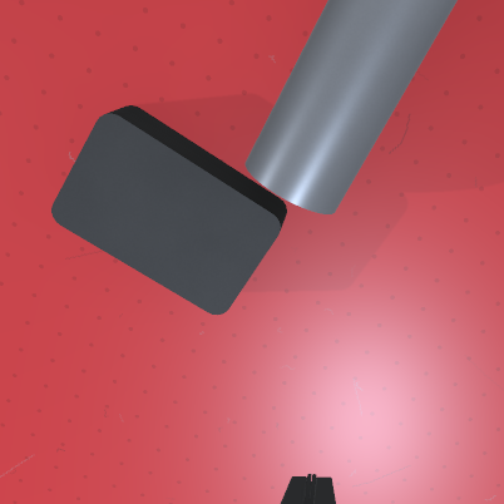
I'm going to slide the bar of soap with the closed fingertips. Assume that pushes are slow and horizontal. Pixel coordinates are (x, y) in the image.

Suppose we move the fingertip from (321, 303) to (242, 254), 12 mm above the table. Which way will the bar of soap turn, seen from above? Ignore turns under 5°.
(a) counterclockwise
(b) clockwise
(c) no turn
c
